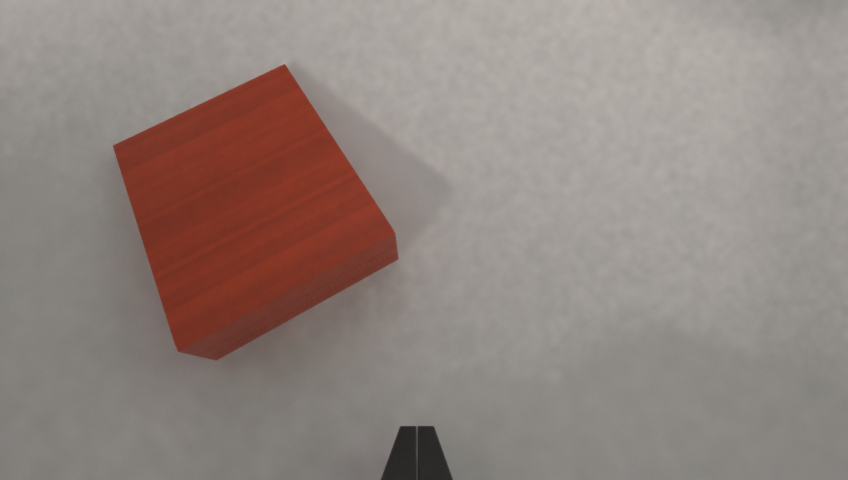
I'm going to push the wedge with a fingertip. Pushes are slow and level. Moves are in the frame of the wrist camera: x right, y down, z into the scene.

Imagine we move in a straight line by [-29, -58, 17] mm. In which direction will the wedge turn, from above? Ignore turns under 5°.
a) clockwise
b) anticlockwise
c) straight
b

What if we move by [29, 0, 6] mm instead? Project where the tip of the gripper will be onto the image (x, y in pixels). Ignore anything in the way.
[544, 431]

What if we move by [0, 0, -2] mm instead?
[416, 443]

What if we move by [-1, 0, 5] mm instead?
[412, 433]

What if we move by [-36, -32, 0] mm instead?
[254, 294]

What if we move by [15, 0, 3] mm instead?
[485, 435]

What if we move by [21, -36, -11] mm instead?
[521, 279]
